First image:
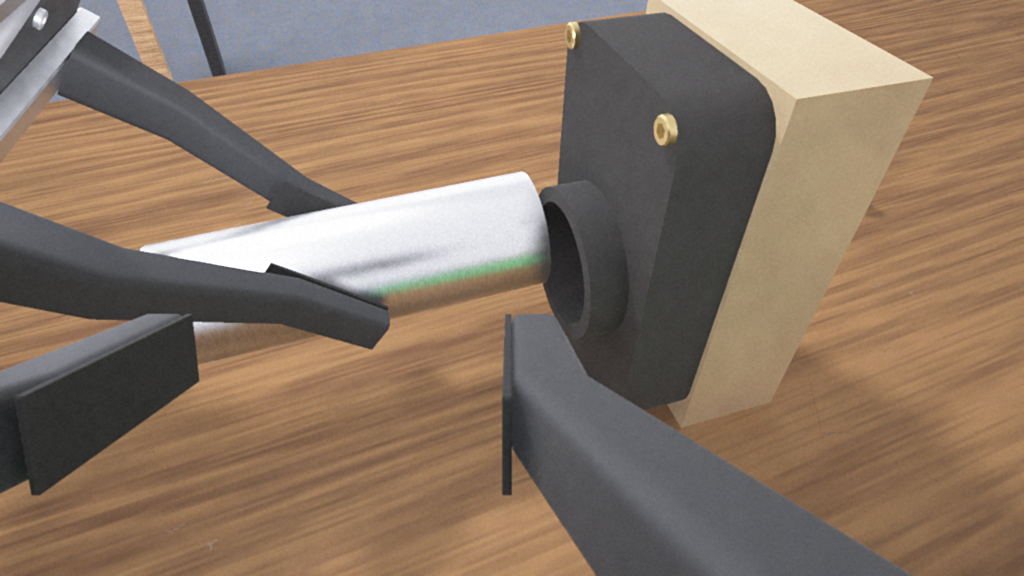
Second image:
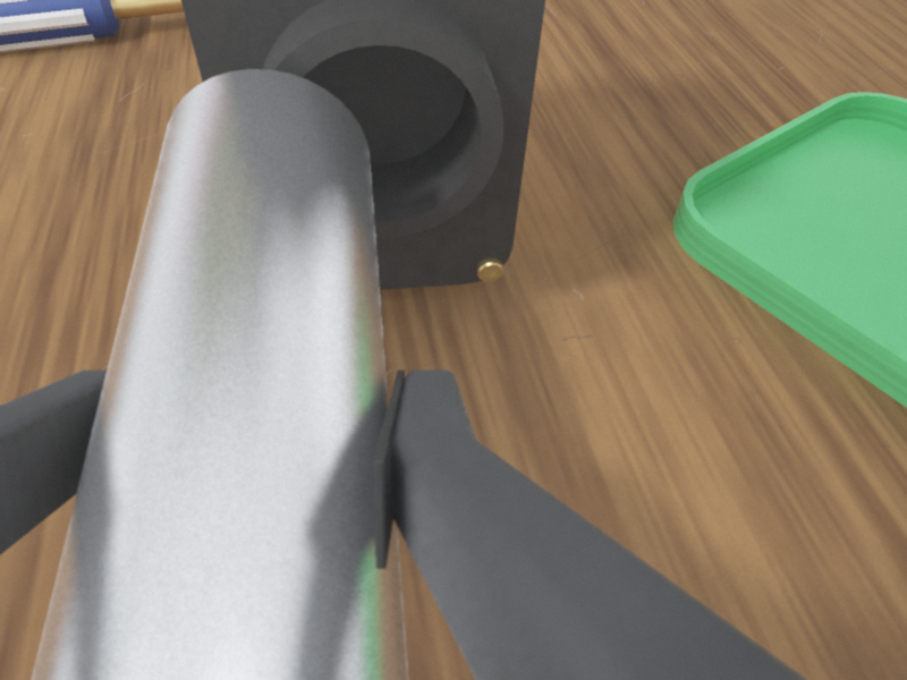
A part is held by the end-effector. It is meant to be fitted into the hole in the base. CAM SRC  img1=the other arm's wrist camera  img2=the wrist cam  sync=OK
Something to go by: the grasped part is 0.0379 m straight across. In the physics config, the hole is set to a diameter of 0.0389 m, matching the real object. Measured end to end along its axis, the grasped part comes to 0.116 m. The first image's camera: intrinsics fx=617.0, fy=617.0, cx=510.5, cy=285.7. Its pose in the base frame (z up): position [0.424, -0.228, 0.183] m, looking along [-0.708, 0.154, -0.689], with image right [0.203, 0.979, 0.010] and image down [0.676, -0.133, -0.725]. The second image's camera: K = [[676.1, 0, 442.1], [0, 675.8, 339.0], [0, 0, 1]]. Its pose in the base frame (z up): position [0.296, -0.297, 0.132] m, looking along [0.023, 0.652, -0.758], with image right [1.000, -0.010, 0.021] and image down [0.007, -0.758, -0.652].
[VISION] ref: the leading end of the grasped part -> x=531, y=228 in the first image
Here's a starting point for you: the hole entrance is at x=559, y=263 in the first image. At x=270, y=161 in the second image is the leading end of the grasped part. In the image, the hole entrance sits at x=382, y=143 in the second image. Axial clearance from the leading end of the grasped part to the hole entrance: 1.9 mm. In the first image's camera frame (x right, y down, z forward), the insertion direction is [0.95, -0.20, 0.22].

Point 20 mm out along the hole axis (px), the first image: x=497, y=276
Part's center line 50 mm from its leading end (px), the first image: x=382, y=260
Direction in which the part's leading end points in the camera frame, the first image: [0.95, -0.22, 0.21]
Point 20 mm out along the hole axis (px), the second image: x=388, y=208
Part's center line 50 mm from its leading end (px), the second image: x=254, y=371
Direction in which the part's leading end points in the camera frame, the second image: [-0.11, -0.77, 0.62]
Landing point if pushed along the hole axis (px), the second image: x=271, y=156
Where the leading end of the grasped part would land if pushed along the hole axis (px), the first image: x=536, y=227
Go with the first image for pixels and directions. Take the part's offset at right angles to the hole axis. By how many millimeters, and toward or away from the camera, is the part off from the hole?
17.2 mm away from the camera.
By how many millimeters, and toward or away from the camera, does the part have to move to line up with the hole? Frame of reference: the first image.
17.2 mm toward the camera.
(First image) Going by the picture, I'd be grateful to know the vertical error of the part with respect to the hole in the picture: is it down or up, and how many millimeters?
Up, 13.0 mm
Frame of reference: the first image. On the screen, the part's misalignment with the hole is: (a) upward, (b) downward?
(a) upward
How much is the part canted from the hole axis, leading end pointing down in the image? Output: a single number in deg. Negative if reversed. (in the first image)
-1
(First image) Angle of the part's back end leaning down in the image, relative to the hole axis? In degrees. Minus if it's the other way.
1
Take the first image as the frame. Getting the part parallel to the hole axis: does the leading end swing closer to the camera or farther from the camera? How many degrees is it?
Farther, 1 degree
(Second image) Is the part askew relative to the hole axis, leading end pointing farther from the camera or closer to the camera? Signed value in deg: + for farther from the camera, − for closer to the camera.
-2
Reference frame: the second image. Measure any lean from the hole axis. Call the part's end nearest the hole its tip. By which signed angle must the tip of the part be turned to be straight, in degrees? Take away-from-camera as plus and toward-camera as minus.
+2°
